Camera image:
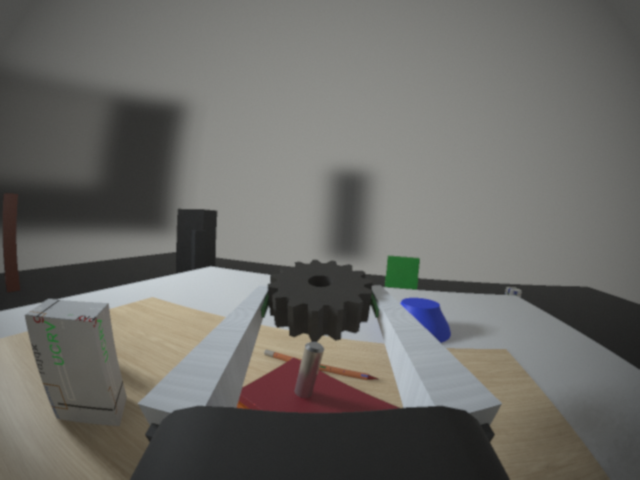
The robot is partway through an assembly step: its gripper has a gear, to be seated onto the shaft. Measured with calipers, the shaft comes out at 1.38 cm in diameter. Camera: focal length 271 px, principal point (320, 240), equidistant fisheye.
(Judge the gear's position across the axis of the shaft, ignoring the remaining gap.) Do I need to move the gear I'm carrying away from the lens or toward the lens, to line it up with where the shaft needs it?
I need to move it away from the lens.
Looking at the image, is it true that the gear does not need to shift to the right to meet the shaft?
No
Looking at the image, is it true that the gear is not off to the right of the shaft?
Yes
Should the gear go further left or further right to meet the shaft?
right
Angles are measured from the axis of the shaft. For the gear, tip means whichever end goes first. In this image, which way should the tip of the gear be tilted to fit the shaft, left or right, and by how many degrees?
Left, 9 degrees
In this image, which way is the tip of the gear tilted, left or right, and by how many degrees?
Right, 9 degrees
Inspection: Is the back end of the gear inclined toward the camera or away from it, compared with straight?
The back end is inclined 13° toward the camera.
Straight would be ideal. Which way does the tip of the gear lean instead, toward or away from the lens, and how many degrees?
Away from the lens, 13°
